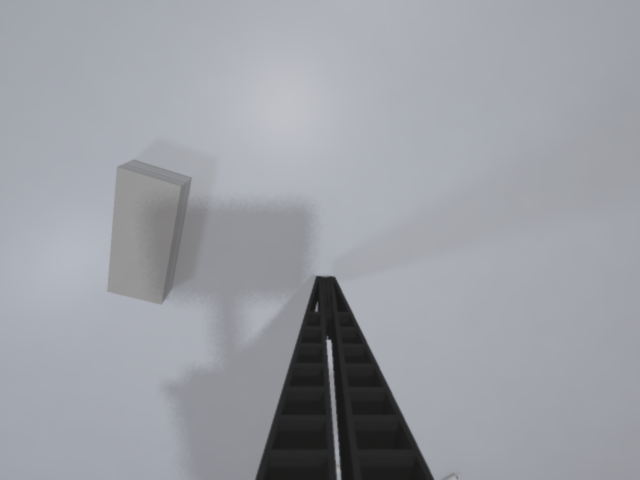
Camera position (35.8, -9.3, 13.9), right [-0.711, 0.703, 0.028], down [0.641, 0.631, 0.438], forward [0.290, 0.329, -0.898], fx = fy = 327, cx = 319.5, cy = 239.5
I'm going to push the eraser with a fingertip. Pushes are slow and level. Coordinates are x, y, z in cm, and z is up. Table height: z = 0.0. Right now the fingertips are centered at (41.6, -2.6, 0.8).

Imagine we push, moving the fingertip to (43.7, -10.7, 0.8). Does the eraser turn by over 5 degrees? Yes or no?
Yes

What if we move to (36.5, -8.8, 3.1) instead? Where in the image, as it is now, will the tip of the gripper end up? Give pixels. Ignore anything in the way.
(305, 110)

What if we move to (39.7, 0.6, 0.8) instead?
(397, 300)
